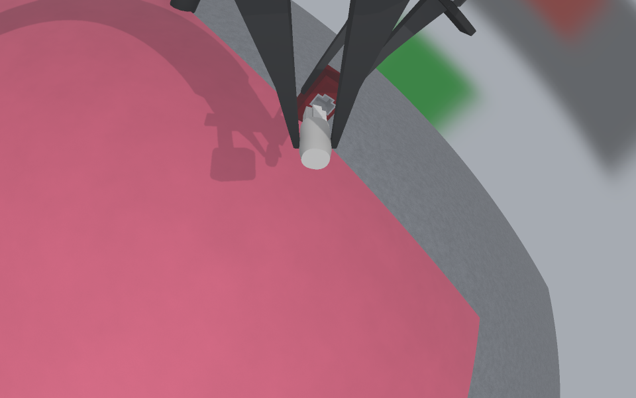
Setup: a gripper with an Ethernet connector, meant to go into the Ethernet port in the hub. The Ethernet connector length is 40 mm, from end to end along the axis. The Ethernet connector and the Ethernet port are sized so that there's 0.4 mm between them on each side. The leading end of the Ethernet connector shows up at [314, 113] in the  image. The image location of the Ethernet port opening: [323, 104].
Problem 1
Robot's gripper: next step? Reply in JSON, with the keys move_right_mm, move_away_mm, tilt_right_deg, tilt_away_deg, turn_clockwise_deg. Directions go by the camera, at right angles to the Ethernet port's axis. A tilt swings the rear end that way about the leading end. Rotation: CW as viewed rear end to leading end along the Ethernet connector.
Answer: {"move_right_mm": 5.2, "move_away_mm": 1.5, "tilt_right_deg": 0, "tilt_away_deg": 0, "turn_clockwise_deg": 18}
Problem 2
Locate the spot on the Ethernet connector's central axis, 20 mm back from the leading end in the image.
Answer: [314, 133]
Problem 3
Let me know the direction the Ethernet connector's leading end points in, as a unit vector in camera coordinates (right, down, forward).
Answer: [-0.02, -0.75, 0.66]
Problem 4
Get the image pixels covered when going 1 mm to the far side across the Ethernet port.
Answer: 1.4
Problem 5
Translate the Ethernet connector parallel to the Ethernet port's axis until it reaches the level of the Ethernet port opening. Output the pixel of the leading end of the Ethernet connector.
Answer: [314, 103]
